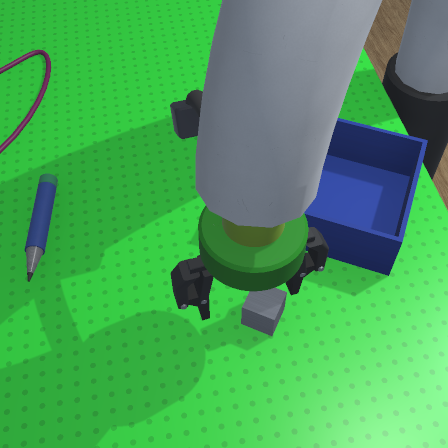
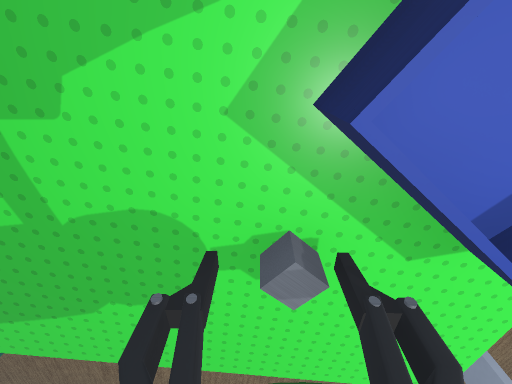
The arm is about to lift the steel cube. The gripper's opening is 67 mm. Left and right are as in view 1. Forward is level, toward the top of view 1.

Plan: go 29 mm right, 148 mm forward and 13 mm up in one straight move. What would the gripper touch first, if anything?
The tray
